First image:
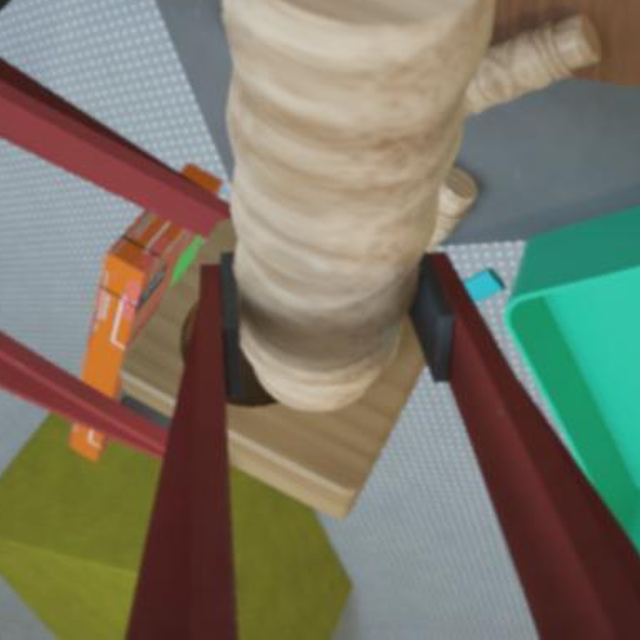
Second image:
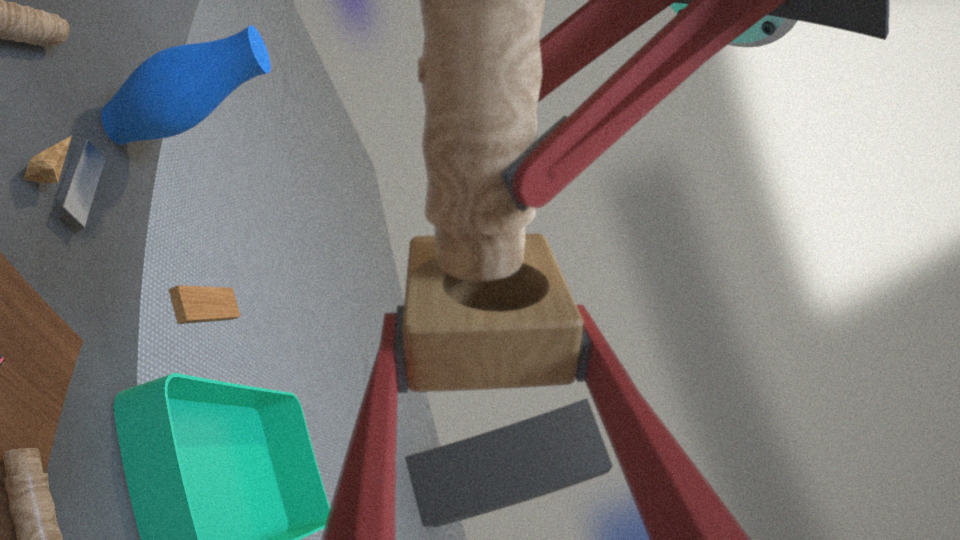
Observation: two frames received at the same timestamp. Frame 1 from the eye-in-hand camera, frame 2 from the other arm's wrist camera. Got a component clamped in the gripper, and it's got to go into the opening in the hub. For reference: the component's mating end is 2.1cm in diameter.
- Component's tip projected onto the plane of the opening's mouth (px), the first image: [315, 355]
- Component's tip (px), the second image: [479, 260]
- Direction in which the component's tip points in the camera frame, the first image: [-0.05, 0.58, 0.81]
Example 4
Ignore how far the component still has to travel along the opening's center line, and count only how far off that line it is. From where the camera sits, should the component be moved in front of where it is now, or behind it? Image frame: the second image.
in front
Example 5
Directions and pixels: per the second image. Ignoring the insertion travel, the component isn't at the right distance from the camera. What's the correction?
Bring it closer to the camera.
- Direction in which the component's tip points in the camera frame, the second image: [-0.02, 0.87, 0.49]
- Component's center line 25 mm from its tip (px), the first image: [325, 278]
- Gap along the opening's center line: 0 mm
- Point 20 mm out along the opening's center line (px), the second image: [498, 197]
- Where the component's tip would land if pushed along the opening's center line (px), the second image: [479, 261]
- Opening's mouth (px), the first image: [251, 340]
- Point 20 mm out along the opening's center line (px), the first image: [249, 281]
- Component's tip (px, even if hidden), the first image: [315, 354]
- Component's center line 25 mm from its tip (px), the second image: [480, 158]
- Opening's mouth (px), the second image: [496, 282]
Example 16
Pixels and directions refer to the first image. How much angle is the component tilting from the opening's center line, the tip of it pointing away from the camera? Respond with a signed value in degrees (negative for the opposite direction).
-1
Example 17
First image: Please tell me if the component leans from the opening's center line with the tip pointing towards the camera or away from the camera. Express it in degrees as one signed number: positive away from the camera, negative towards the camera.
-1
